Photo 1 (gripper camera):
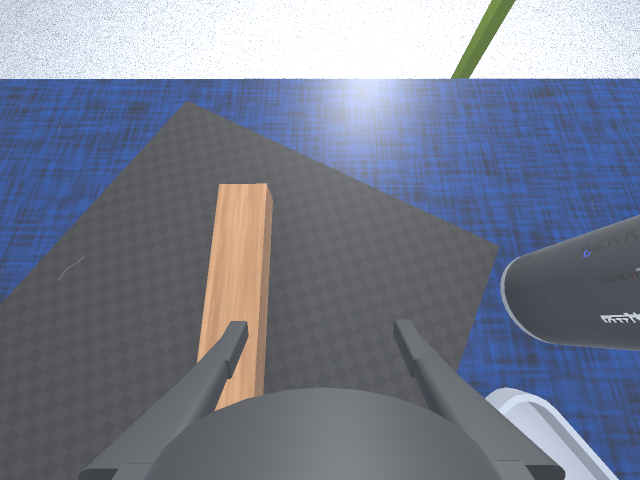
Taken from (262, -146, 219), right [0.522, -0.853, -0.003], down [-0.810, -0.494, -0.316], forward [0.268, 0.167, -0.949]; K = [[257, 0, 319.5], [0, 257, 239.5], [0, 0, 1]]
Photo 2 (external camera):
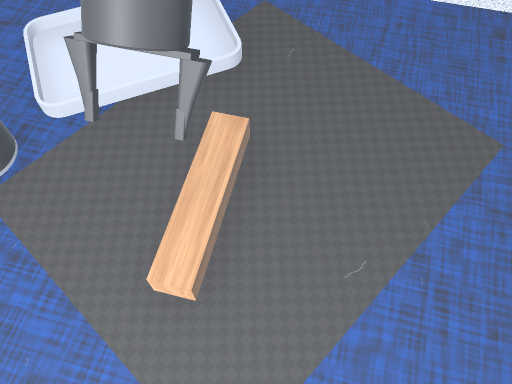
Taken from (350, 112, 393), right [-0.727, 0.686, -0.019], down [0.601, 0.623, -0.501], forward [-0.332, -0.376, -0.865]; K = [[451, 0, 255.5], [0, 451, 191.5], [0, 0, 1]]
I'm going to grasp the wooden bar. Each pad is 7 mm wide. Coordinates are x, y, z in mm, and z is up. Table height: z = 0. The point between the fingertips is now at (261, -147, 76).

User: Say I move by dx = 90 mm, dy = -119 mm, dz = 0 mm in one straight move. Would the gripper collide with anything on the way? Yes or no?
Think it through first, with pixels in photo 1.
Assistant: Path of the gripper's tip: (320, 328) to (595, 299)
Height above the table: 76 mm to 76 mm
After 106 mm, a finger hits the can at (608, 300).
Answer: Yes

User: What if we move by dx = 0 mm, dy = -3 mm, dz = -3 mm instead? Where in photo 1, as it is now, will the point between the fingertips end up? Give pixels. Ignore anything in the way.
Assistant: (324, 330)
